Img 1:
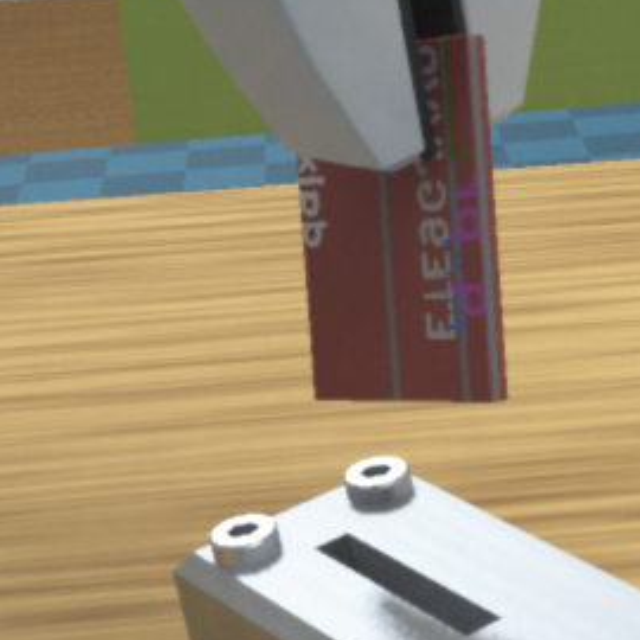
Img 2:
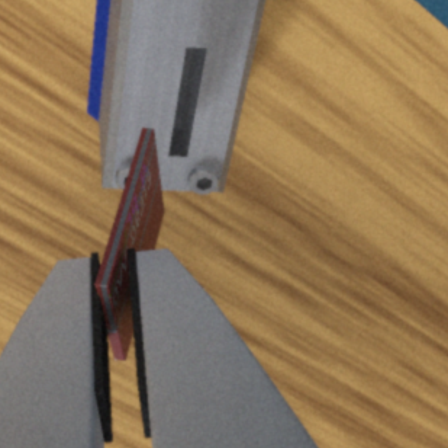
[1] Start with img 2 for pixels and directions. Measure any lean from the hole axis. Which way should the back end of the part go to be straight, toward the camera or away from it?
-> Toward the camera, by 10°.

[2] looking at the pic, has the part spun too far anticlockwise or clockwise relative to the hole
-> anticlockwise

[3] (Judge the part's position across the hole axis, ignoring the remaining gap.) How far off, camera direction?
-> 3 mm too far from the camera.

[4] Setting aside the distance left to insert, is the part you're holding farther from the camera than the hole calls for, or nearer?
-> Farther

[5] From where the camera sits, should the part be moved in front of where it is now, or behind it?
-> in front

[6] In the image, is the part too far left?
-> Yes

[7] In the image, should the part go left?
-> No

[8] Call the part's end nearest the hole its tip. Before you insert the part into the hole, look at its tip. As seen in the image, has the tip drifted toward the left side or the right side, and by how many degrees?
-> The right side, 18 degrees
